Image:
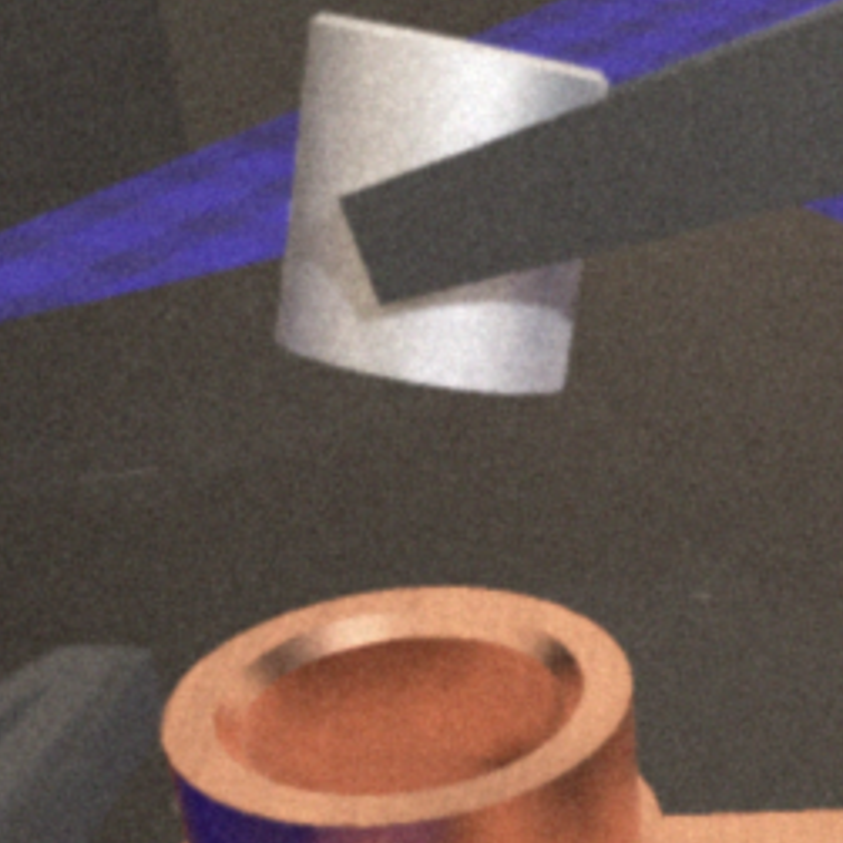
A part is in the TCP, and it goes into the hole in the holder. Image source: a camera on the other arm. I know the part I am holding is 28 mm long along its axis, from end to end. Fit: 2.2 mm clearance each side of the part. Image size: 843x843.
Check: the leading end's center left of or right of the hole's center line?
Right

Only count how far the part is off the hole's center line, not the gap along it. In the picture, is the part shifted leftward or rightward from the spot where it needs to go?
It's shifted rightward.

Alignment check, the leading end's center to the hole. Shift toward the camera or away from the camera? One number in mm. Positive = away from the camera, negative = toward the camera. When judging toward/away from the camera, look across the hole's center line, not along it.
-9.0

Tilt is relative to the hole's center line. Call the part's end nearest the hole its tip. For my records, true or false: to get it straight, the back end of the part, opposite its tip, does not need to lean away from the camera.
True

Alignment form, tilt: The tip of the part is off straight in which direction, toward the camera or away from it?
The tip is off straight by 13° toward the camera.

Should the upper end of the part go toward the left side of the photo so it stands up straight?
Yes

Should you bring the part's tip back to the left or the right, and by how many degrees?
The right, 14°
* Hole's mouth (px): (402, 695)
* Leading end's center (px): (422, 362)
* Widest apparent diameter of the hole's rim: 327 px
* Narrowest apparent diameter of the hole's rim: 160 px
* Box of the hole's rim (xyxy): [237, 618, 562, 783]
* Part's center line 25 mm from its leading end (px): (459, 77)
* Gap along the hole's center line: 29.0 mm
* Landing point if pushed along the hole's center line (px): (457, 641)
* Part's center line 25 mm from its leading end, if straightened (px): (386, 80)
